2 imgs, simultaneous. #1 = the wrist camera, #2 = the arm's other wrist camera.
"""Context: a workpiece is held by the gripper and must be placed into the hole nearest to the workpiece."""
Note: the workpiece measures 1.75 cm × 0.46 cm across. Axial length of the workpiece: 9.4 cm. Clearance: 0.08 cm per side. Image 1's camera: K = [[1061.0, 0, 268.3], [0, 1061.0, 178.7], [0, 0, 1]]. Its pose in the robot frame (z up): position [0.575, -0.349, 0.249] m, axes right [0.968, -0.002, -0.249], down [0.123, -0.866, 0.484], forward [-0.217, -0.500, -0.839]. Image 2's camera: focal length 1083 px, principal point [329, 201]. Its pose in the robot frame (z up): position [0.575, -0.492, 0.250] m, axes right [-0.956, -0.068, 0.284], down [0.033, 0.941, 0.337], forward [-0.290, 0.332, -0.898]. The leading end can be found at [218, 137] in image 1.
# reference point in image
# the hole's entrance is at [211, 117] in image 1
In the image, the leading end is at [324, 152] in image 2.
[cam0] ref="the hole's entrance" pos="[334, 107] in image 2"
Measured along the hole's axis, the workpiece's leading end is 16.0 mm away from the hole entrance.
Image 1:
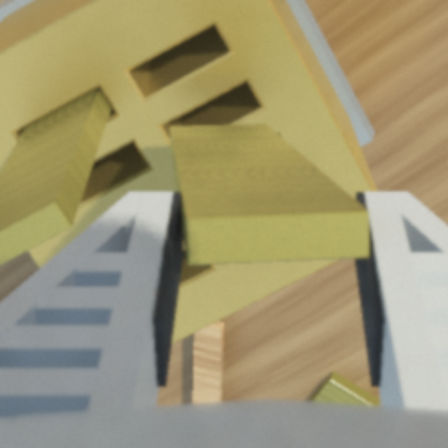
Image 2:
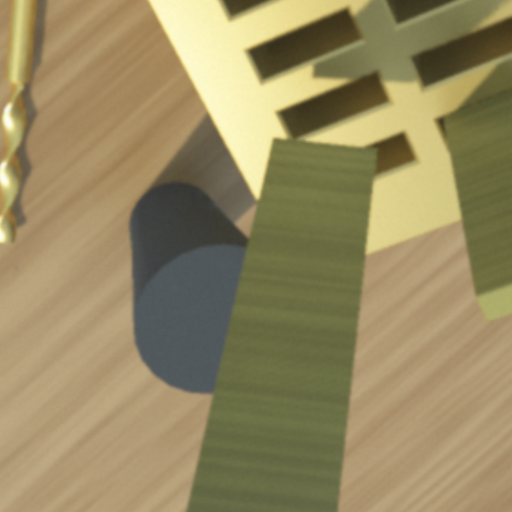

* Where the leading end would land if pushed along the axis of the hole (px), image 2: [326, 113]
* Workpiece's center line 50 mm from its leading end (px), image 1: [240, 175]
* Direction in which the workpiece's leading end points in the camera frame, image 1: [-0.11, -0.14, 0.98]
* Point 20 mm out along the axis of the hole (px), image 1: [210, 151]
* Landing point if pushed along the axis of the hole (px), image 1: [218, 111]
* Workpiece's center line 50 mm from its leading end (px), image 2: [284, 385]
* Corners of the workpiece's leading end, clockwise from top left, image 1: [169, 126], [265, 123], [266, 148], [170, 151]
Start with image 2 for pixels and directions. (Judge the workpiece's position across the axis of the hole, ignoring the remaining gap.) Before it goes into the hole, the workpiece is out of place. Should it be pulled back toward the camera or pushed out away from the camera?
Pulled back
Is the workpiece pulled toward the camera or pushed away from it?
pushed
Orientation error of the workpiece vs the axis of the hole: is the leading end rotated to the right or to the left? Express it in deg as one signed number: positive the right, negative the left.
4.4
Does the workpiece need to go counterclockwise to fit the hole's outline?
Yes
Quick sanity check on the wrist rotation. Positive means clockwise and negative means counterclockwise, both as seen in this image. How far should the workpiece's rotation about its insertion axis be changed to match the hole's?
-28.2°
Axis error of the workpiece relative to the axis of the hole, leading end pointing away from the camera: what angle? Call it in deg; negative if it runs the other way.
-12.4
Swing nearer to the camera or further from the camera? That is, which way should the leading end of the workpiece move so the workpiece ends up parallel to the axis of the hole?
Further
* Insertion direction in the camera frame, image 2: [0.02, -0.48, 0.88]
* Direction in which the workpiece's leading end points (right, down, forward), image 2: [0.10, -0.65, 0.75]
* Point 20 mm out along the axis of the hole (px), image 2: [332, 157]
